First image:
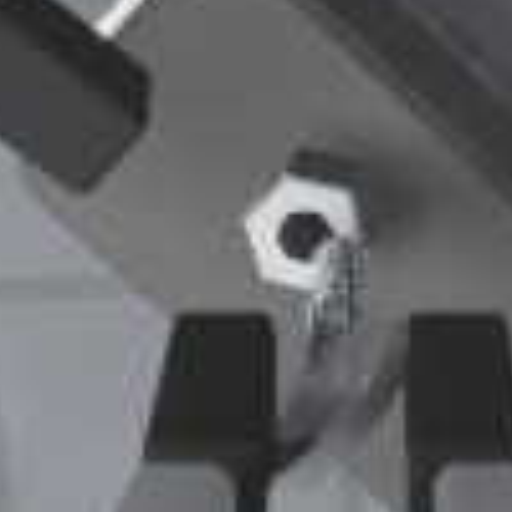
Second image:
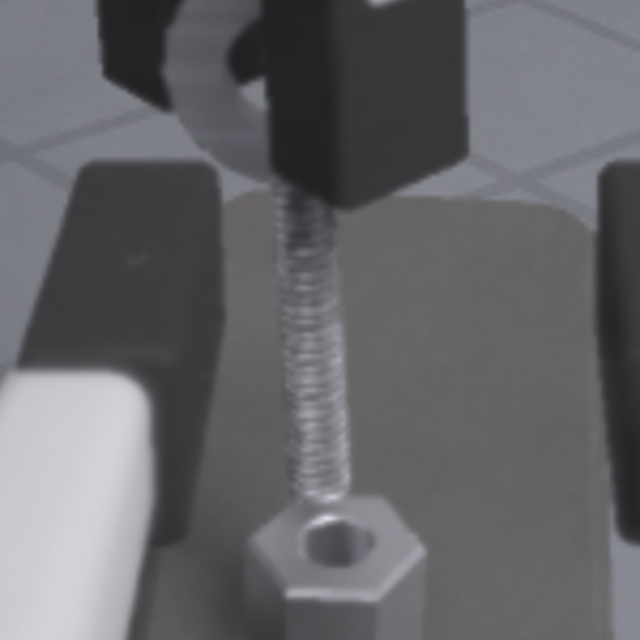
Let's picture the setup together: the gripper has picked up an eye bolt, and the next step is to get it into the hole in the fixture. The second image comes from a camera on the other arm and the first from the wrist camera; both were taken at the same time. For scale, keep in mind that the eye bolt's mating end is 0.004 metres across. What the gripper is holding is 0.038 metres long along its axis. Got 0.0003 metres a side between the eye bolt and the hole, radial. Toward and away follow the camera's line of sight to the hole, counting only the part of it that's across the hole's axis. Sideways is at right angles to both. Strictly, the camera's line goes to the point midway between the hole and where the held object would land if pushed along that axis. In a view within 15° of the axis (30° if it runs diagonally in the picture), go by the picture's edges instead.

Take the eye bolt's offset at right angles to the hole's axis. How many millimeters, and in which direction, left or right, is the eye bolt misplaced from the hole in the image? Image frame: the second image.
1.2 mm, left

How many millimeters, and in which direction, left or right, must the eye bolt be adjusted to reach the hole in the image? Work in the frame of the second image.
1.2 mm, right

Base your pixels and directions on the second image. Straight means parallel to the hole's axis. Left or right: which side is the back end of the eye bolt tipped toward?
Left

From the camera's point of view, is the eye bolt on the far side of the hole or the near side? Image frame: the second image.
The far side
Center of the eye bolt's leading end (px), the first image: [338, 257]
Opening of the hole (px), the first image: [305, 236]
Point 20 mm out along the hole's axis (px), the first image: [270, 324]
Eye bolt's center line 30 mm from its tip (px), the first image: [330, 404]
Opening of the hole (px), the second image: [336, 541]
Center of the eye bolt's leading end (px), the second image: [319, 487]
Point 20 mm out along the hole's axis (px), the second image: [343, 285]
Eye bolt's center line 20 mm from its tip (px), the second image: [305, 215]
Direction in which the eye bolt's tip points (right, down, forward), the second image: [0.02, 0.87, 0.50]
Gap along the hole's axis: 2.0 mm
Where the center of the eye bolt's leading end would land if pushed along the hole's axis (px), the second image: [319, 511]
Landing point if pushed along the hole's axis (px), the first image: [340, 249]

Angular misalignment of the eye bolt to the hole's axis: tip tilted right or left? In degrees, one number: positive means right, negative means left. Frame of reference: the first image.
-6

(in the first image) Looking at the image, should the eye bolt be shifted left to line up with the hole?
Yes

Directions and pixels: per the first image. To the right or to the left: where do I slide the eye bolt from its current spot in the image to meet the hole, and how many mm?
To the left, 3.2 mm
